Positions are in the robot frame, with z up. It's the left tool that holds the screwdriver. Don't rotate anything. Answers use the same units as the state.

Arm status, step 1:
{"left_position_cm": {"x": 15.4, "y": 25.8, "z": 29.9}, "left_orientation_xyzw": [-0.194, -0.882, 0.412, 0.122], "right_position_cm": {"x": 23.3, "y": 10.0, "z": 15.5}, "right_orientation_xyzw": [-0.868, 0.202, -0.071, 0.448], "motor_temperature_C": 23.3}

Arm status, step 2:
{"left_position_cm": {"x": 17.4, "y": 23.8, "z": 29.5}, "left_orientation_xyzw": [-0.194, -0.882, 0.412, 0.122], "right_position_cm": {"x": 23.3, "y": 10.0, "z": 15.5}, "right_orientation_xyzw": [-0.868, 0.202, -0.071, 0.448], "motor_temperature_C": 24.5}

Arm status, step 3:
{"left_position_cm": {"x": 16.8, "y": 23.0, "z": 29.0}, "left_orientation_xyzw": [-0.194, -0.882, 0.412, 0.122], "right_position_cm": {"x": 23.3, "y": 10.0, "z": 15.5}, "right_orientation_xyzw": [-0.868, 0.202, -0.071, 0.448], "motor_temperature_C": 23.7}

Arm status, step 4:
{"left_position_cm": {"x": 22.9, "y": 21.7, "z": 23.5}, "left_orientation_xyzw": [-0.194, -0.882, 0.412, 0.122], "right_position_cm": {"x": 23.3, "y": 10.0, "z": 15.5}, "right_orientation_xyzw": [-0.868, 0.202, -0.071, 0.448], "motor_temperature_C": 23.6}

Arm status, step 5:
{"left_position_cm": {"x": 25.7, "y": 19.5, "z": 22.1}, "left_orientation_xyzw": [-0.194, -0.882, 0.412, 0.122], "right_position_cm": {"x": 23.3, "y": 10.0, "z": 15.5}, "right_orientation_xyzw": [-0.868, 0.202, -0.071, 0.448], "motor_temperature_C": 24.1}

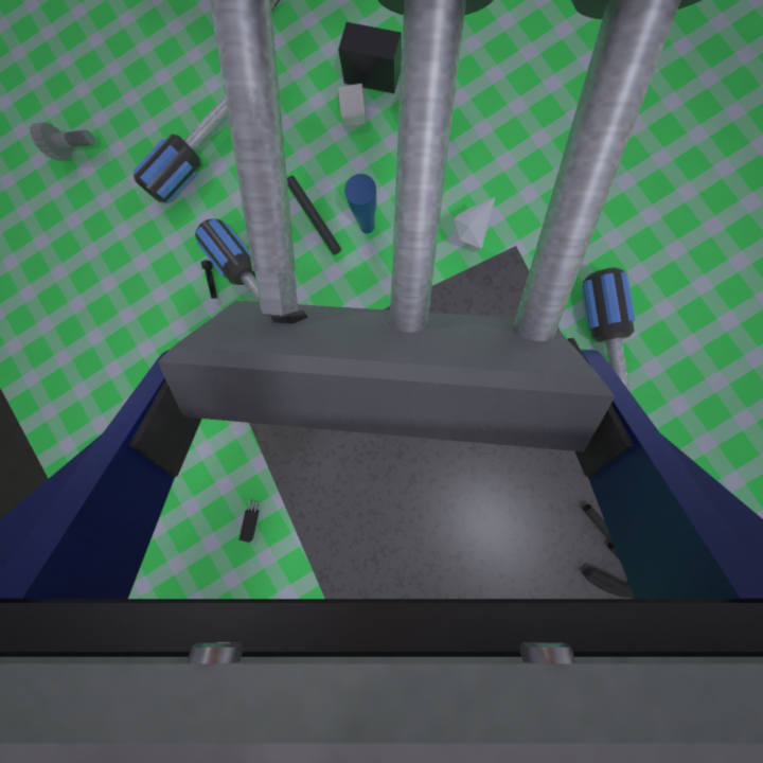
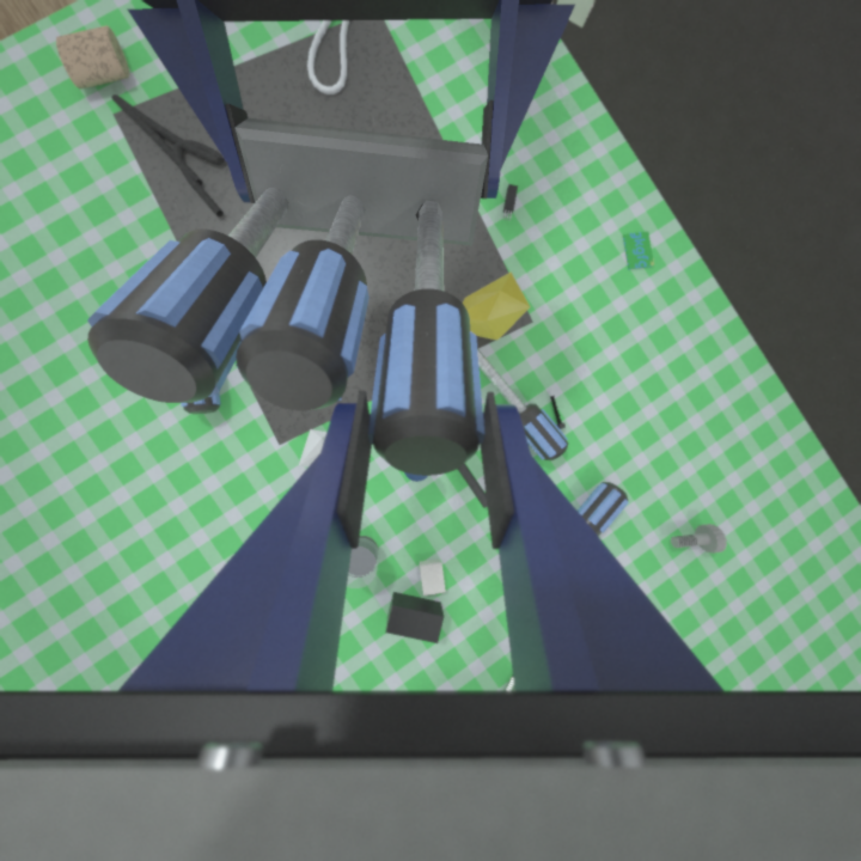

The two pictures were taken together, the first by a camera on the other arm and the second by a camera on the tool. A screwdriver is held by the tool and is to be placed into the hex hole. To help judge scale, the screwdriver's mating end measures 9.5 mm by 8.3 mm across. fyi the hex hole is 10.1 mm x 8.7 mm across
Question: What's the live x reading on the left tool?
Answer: 25.7 cm
